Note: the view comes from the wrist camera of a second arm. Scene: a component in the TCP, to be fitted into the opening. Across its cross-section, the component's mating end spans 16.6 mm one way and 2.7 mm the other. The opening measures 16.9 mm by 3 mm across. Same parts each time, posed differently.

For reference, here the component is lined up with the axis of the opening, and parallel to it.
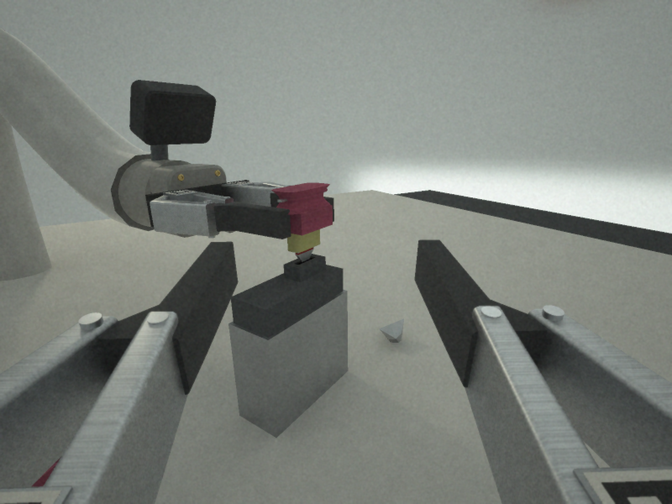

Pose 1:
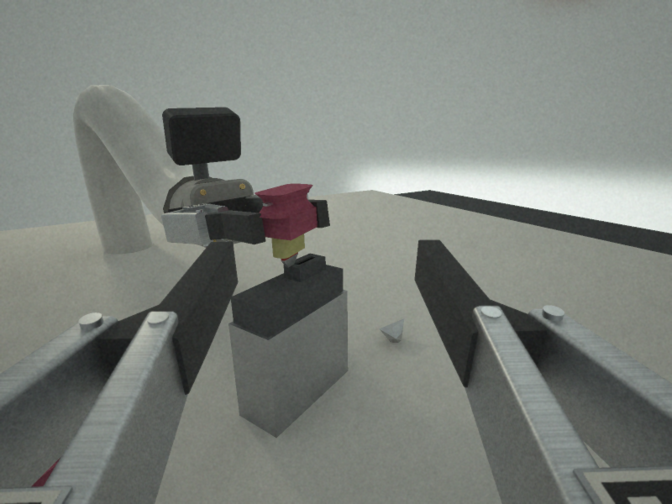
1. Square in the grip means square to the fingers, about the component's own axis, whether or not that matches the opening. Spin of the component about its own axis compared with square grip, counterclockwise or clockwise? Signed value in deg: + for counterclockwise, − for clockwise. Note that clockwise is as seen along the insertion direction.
27
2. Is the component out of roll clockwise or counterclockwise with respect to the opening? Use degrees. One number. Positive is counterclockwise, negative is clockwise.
9
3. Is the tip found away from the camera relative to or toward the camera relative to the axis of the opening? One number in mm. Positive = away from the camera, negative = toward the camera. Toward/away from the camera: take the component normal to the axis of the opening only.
-11.7

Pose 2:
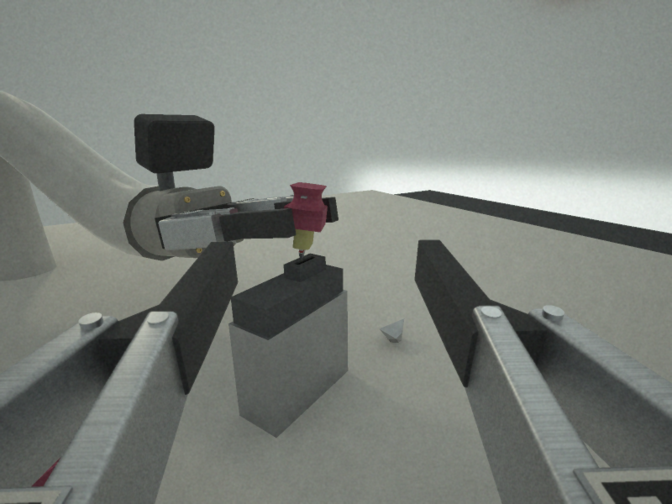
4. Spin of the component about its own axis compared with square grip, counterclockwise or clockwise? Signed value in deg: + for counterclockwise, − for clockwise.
31
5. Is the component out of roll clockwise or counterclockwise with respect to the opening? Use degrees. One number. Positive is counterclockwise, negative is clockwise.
31
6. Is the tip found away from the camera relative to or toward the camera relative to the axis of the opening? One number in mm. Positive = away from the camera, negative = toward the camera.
1.9

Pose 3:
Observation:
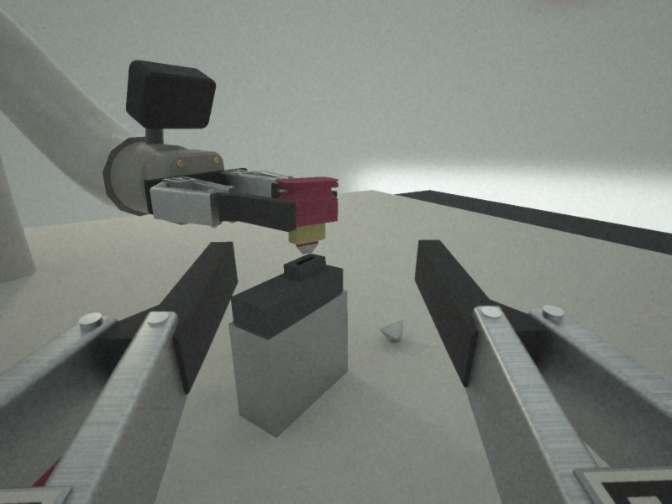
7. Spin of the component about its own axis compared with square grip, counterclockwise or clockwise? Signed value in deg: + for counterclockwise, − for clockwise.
-21
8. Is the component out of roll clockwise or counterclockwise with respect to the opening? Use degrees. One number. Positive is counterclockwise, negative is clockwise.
-18
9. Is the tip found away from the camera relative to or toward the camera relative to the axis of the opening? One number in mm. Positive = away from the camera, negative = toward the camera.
2.0

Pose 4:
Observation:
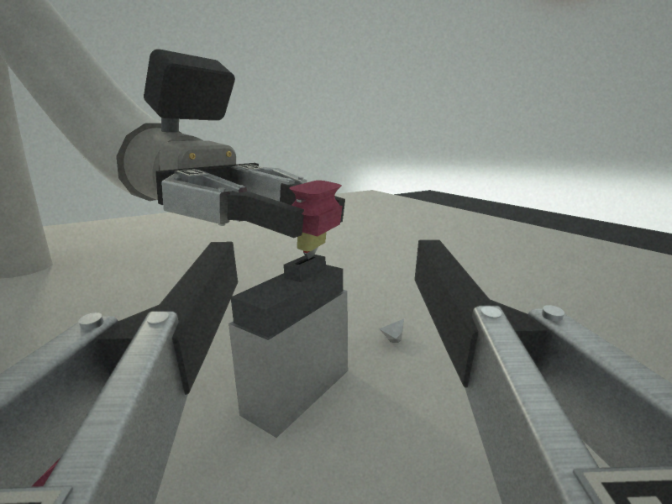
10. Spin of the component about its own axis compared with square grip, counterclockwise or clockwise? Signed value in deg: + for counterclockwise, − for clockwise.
9
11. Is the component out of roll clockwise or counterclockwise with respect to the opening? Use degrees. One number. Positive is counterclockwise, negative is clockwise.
9
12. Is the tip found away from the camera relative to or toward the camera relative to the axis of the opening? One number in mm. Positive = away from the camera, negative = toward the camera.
3.6

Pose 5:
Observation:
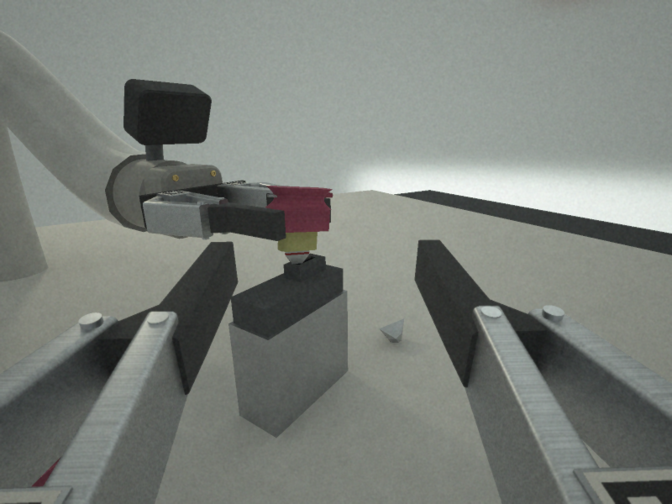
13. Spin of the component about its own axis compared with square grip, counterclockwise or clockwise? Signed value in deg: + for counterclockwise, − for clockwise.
-24
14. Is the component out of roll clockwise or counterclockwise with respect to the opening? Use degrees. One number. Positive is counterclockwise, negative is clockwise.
-24
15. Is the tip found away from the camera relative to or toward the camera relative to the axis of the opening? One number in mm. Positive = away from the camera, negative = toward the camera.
-6.8

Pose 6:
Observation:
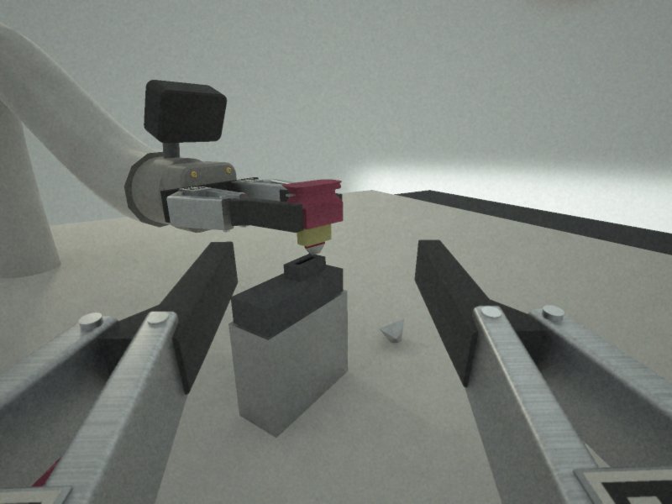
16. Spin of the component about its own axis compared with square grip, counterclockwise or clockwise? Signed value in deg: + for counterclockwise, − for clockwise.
-12
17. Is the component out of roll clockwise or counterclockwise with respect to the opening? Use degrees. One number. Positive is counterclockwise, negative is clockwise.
-12
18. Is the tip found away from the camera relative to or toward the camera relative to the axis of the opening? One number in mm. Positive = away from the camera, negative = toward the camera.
9.0

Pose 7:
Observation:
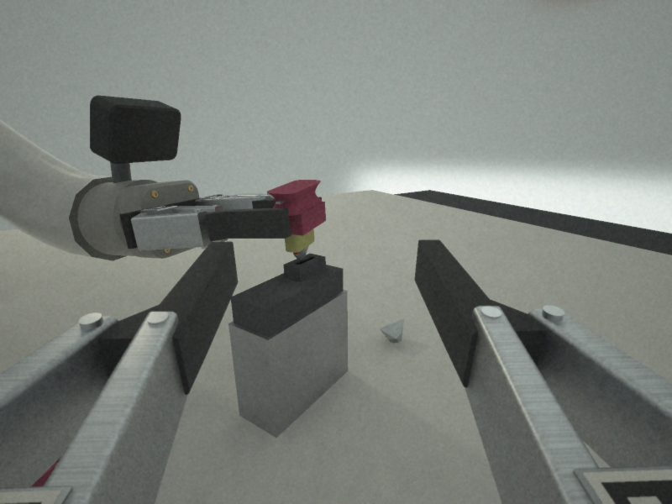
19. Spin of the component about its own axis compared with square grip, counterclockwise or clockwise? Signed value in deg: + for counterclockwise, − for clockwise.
0
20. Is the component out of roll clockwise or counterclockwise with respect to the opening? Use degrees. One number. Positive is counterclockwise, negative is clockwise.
11
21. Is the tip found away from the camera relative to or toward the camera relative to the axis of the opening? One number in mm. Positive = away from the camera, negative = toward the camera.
0.8
